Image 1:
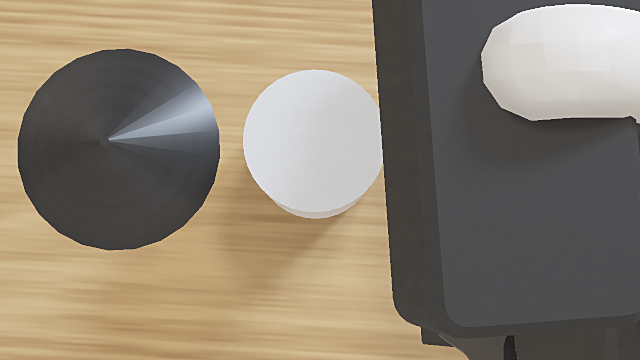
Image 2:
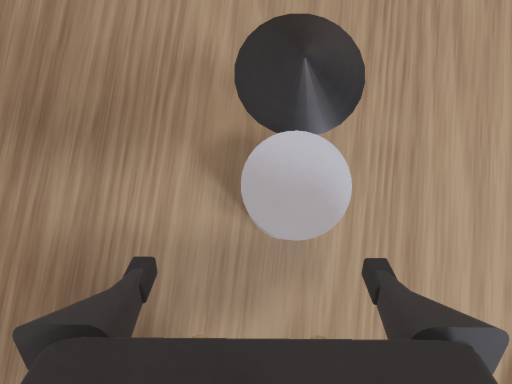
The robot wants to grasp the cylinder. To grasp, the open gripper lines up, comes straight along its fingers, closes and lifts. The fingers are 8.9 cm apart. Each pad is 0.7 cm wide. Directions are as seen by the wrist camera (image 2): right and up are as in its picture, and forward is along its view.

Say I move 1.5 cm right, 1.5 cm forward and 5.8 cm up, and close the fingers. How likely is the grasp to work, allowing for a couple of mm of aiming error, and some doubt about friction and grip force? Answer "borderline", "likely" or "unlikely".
borderline

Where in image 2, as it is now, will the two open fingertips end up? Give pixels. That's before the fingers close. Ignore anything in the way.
[198, 137] and [384, 137]
